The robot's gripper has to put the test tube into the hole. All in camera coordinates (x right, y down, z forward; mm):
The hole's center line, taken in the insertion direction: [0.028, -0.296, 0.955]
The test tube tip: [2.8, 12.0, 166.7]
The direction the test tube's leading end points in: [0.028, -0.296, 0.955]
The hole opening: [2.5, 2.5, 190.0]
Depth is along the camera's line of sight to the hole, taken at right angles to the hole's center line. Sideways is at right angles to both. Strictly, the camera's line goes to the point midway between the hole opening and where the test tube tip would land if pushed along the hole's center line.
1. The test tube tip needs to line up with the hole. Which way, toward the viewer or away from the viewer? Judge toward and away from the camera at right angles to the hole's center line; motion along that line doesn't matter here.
Toward
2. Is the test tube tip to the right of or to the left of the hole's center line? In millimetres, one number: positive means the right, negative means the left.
1.1
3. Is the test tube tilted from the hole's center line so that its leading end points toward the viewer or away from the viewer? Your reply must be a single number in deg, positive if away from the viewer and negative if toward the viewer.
0.0
